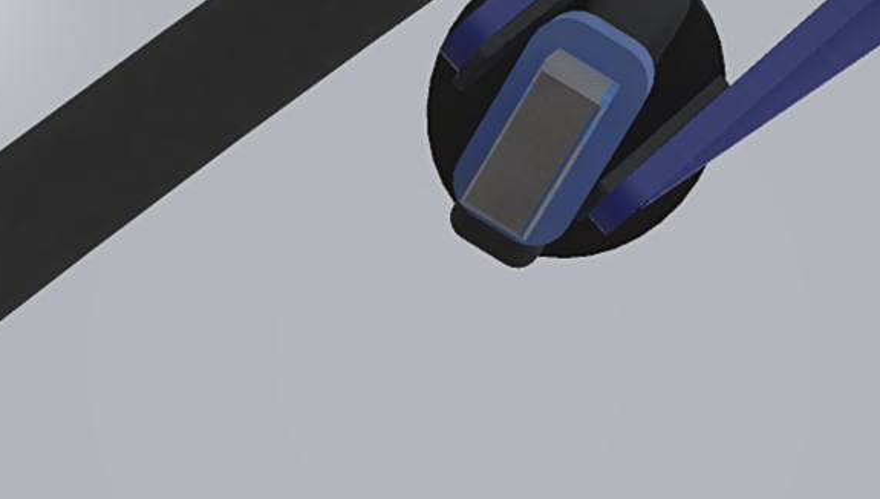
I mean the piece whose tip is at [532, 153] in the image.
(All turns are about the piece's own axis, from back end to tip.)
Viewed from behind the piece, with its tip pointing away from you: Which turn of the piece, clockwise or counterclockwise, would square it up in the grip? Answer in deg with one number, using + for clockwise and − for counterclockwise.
-16
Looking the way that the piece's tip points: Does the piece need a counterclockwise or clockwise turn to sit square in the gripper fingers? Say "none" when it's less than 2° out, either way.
Counterclockwise
